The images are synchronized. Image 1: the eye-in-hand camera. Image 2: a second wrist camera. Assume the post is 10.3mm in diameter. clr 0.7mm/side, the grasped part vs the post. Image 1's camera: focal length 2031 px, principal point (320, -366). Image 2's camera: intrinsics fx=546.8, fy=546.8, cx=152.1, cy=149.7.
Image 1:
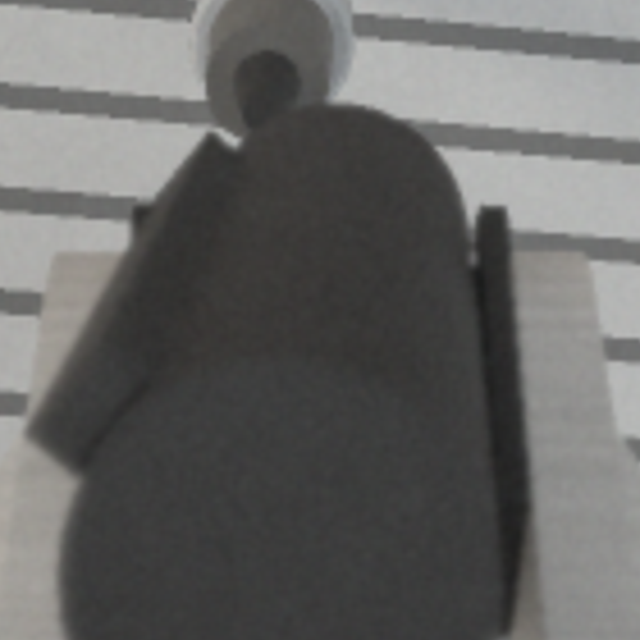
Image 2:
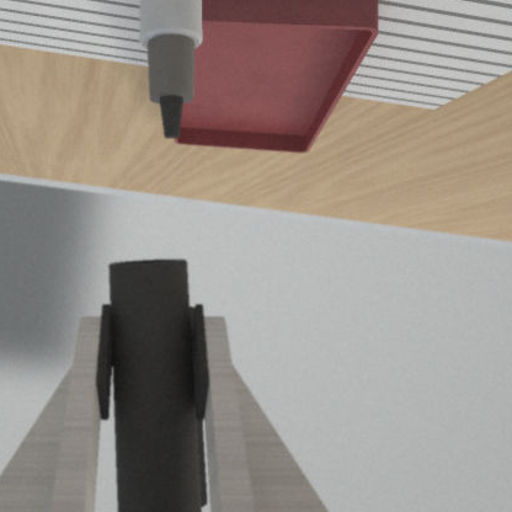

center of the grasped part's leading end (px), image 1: (335, 235)
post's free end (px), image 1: (263, 113)
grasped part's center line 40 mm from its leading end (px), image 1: (292, 498)
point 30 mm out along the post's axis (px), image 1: (249, 254)
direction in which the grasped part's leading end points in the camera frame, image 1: [0.05, 0.04, 1.00]
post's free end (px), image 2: (171, 136)
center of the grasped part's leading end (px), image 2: (147, 261)
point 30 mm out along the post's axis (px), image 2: (172, 286)
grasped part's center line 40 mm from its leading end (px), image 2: (158, 481)
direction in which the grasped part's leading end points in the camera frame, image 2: [-0.05, -0.99, 0.15]
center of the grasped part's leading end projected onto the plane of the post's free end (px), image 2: (148, 136)
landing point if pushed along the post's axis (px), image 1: (333, 120)
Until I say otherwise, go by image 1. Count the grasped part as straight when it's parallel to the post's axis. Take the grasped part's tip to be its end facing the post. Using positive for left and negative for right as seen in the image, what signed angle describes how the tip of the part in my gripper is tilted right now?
-3°
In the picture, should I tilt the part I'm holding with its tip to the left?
Yes
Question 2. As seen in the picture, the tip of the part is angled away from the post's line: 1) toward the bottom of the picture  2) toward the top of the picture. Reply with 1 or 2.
1
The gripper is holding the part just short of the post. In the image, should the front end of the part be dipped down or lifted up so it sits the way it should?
up
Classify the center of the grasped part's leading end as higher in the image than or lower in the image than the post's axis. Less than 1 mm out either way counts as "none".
none
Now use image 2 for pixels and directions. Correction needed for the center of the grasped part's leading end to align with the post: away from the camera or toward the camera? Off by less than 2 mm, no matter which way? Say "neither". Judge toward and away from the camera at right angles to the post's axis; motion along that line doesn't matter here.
neither
